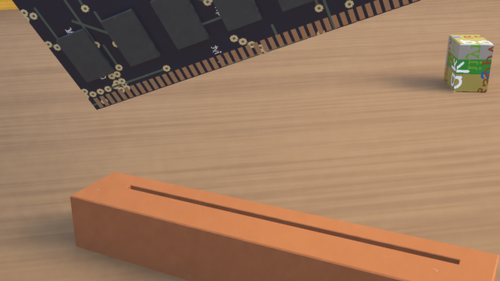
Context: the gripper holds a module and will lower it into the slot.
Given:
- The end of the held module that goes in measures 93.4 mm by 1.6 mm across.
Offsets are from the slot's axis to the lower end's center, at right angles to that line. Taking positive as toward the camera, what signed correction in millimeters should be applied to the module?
+9.3 mm

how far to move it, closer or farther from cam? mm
closer, 9.3 mm

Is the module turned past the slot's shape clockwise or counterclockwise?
counterclockwise

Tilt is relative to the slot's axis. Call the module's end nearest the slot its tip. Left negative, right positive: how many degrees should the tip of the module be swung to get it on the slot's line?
-23°

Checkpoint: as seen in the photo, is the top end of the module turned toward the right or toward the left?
left

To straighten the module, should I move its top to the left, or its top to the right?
Top to the right

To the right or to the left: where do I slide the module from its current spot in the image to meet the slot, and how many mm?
To the right, 6.1 mm

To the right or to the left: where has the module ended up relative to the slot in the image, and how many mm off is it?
To the left, 6.1 mm

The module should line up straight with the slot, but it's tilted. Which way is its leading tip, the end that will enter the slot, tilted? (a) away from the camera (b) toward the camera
a

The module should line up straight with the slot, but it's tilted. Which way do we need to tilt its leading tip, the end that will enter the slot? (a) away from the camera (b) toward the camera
b

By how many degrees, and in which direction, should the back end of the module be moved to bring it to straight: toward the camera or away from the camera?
23°, away from the camera
